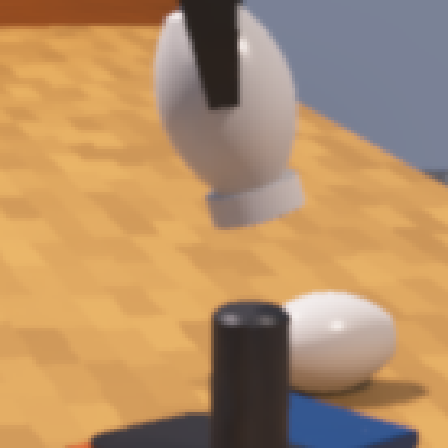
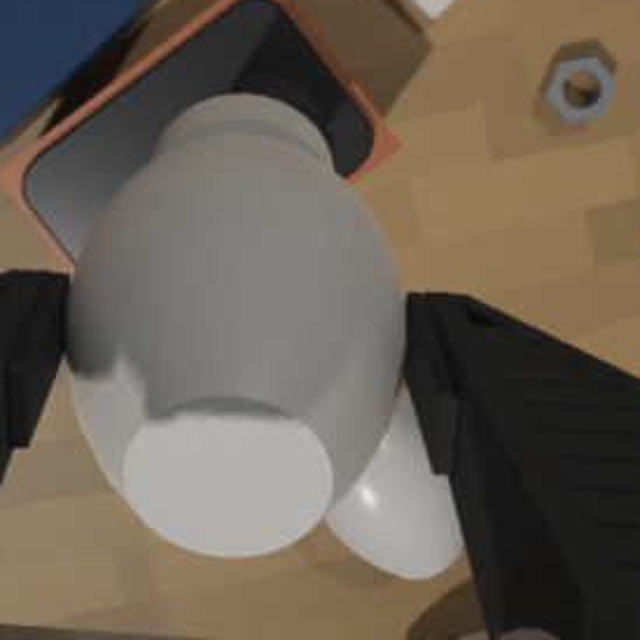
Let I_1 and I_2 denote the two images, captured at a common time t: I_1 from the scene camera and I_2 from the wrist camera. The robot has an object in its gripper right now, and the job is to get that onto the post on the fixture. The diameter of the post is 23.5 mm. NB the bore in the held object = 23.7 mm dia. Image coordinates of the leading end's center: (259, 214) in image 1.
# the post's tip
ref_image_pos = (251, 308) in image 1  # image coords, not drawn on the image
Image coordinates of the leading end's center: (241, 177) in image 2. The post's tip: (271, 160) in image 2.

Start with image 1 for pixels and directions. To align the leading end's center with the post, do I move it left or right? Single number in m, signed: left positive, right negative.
0.0019

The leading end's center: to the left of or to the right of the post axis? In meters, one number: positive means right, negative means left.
0.0019

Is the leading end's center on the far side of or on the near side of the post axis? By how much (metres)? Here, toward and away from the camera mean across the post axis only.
Far side, 0.0051 m

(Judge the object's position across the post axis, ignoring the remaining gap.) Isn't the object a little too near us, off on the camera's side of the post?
No

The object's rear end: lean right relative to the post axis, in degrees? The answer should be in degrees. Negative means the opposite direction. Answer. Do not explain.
-17

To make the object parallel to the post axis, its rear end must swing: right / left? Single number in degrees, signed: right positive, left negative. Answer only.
17
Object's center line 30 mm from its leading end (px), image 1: (230, 116)
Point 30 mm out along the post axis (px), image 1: (252, 208)
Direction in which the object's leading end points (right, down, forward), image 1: [0.25, 0.93, 0.26]
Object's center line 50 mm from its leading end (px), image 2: (231, 396)
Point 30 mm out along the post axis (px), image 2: (275, 194)
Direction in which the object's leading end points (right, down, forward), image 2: [0.06, -0.39, 0.92]
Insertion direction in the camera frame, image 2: [0.05, -0.11, 0.99]
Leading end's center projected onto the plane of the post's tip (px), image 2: (243, 149)
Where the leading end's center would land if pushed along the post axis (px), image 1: (257, 304)

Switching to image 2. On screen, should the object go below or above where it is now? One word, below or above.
below

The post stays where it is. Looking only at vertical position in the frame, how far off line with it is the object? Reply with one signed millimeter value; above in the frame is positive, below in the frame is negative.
+2.0 mm
